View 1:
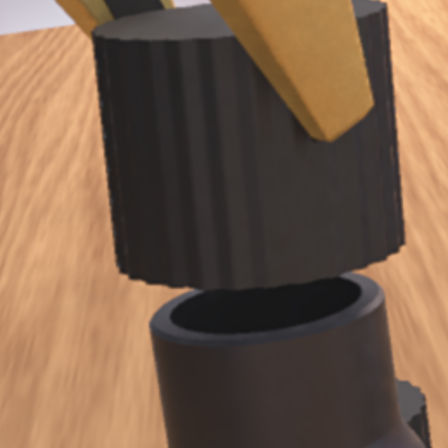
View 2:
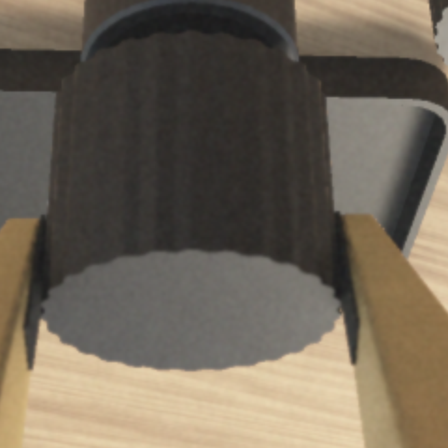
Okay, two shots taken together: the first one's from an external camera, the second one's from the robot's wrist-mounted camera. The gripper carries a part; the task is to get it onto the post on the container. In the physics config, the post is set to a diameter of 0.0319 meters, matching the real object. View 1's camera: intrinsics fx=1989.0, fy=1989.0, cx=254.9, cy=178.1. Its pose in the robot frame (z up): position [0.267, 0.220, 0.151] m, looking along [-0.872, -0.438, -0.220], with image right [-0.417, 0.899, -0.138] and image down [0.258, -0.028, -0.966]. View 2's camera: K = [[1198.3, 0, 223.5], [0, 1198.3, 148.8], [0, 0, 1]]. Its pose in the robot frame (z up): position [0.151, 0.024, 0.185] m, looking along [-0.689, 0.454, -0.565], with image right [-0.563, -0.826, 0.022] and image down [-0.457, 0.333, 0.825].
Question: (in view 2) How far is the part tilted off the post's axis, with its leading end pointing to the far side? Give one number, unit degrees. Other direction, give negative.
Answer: -3.1
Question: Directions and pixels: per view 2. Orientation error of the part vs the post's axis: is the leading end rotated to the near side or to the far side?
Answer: near side
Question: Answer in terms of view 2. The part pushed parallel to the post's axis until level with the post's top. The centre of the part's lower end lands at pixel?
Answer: x=190, y=73
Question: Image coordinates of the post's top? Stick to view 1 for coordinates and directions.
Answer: x=265, y=302
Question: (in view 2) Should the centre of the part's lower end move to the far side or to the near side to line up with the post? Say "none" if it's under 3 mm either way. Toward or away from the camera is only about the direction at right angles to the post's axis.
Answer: none
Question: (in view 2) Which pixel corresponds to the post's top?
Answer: x=190, y=72
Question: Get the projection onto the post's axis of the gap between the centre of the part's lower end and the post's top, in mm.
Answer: 7.1 mm
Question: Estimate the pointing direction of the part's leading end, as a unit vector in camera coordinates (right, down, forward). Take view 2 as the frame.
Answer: [-0.02, -0.85, 0.52]
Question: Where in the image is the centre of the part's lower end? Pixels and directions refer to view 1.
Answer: x=260, y=251
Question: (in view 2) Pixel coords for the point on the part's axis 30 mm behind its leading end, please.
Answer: x=191, y=306
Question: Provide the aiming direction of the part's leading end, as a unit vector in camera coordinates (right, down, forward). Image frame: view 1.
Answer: [0.09, 0.98, 0.20]
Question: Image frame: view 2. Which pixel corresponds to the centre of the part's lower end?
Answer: x=191, y=112
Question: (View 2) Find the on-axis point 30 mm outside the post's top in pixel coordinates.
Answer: x=191, y=251
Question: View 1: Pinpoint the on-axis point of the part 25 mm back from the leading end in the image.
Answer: x=243, y=66
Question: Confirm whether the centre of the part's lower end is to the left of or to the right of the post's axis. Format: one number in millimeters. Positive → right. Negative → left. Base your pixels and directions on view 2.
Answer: +0.1
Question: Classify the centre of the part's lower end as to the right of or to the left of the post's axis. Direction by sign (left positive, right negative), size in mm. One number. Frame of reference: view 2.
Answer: -0.1
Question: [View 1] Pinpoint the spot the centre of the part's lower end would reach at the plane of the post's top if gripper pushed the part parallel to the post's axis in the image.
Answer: x=268, y=301
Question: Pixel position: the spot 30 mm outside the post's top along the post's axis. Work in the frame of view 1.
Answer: x=234, y=84
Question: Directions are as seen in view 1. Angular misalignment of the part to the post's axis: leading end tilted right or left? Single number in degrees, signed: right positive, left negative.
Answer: -2.8
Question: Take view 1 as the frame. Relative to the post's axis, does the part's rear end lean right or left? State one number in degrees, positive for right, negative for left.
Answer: +2.8
